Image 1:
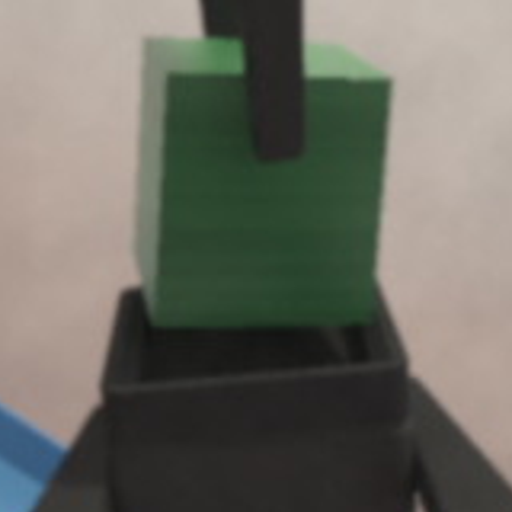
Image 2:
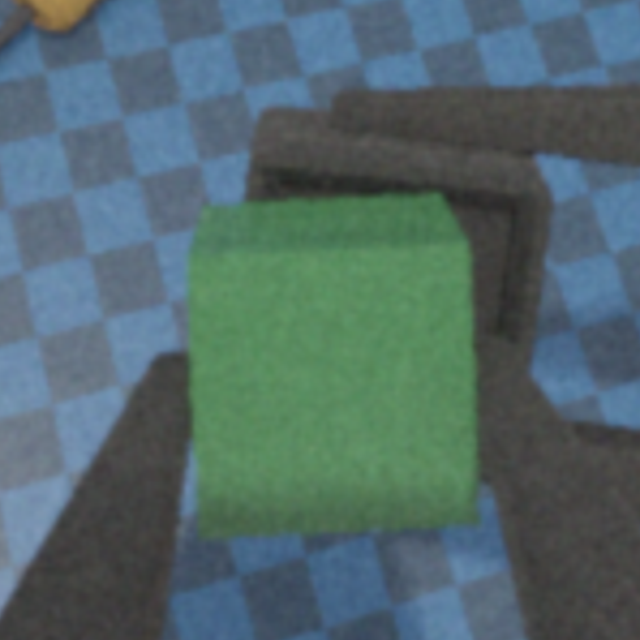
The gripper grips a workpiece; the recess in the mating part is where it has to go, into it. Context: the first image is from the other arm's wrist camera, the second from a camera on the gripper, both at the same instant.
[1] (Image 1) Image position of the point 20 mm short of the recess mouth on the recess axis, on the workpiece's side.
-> [237, 170]

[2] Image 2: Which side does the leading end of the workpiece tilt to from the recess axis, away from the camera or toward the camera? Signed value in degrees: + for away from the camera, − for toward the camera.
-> 8

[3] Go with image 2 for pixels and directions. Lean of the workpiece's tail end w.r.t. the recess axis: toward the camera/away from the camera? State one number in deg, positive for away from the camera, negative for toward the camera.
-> -8

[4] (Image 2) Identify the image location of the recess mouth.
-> [384, 313]

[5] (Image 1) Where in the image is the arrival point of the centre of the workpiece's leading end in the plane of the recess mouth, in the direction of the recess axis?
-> [246, 303]

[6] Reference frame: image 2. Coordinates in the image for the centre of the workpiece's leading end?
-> [326, 317]

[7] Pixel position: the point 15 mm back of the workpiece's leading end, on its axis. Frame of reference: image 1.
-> [251, 177]

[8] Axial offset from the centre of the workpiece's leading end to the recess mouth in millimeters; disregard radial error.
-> 2.4 mm

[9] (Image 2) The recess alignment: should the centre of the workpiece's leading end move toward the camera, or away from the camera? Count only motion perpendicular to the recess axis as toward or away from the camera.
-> Away

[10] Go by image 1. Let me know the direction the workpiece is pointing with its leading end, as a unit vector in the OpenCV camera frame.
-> [-0.06, 0.98, 0.19]

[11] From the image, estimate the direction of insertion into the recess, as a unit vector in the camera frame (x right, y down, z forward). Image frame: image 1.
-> [0.08, 0.98, 0.19]

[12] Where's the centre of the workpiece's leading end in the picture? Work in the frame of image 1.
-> [244, 286]

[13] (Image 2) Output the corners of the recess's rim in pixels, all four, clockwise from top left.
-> [278, 183], [519, 210], [488, 439], [252, 413]

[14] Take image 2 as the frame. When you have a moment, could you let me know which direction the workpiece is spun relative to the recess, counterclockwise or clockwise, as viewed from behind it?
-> Counterclockwise

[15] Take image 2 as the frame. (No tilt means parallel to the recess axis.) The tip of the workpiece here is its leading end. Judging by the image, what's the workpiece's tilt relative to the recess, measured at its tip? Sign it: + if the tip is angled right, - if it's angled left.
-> -2°

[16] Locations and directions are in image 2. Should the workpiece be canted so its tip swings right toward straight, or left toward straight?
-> Right

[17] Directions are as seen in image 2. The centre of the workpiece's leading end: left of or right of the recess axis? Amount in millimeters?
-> Left, 6.8 mm

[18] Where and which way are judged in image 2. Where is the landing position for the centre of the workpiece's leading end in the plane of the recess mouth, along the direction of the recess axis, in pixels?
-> [326, 309]

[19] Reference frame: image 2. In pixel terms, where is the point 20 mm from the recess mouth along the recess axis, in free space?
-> [391, 382]

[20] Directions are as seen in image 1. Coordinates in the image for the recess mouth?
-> [250, 322]
